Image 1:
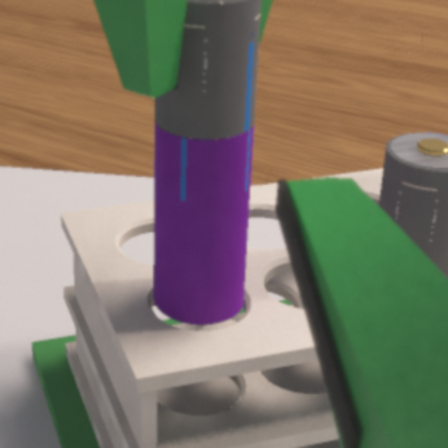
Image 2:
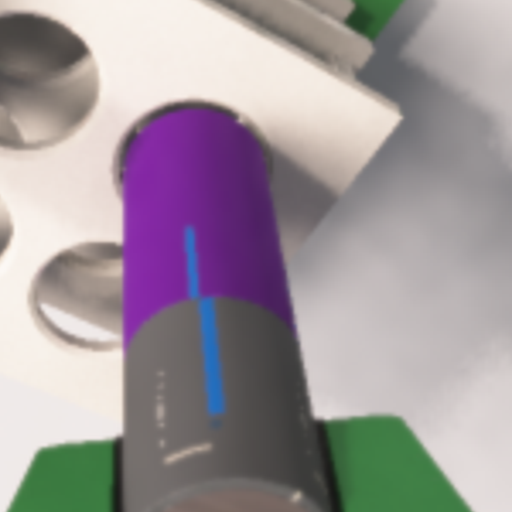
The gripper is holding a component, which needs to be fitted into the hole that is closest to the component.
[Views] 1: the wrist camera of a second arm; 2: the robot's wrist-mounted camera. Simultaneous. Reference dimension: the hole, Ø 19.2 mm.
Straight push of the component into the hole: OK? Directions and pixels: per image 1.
Yes. It's lined up and straight, so push it straight in.
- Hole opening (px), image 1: (199, 300)
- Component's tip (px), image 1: (198, 299)
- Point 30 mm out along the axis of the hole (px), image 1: (203, 167)
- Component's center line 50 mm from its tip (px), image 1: (205, 67)
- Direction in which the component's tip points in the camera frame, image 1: [0.01, 0.90, 0.43]
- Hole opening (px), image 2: (192, 169)
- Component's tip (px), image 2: (194, 170)
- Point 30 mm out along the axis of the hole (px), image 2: (204, 308)
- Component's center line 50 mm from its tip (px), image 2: (219, 436)
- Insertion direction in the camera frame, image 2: [-0.07, -0.65, 0.76]
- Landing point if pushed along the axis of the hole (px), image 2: (194, 169)
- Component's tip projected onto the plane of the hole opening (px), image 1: (198, 300)
